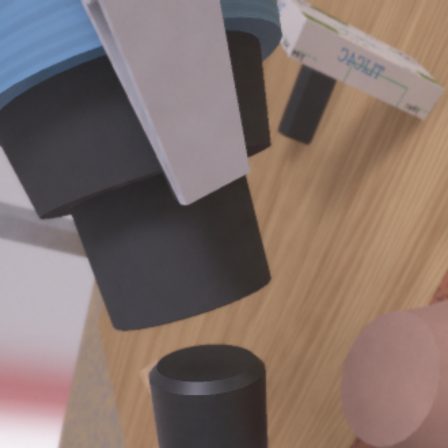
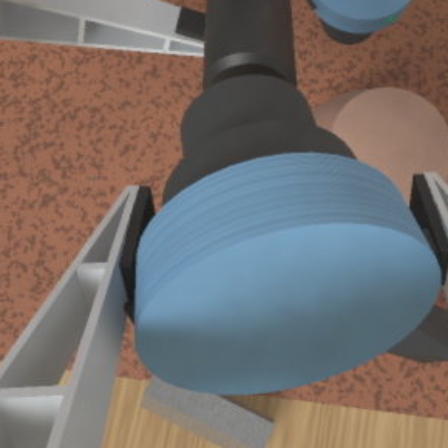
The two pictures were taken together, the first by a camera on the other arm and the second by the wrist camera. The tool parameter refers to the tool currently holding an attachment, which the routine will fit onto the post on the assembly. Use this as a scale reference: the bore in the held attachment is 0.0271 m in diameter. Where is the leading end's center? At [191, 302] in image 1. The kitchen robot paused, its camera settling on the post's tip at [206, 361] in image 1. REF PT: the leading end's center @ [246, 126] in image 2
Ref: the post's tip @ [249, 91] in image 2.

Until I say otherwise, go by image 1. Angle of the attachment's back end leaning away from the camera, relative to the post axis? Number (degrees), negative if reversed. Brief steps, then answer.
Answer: If it were straight, the attachment would be seen about 75° from end-on
It's seen about 81° from end-on
Its back end leans 81 - 75 = 6° farther from the camera, so its leading end points closer to the camera
So: 6
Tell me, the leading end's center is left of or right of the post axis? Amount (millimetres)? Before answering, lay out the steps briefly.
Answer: Leading end at [191, 302], post at [206, 361]
Gap along the axis ≈ 13.7 mm
Pushed straight on, it lands at [197, 364]
Its miss has a component of 8.5 px left
Scale that way ≈ 4.58 px/mm
Offset = 8.5 / 4.58 = 1.9 mm
So: 1.9 mm left
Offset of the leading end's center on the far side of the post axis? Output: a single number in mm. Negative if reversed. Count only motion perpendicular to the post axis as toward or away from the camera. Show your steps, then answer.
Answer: Image 1: leading end at [191, 302], post at [206, 361]
Image 2: leading end at [246, 126], post at [249, 91]
Let g be the gap along the axis, d the offset away from image 1's camera, and s the offset to the right in image 1
s ≈ -1.9 mm
In image 1 it looks 12.2 mm out along the axis: 0.93 g + 0.37 d = 12.2
In image 2 it looks -0.9 mm across the axis (right is positive): 0.96 d - 0.26 s = -0.9
Solving: g = 13.7 mm, d = -1.5 mm
So: -1.5
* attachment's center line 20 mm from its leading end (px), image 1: [160, 200]
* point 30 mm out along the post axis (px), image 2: [250, 186]
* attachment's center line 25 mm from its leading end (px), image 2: [264, 201]
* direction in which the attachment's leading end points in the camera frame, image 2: [-0.21, -0.67, 0.71]
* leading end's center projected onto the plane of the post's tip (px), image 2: [246, 86]
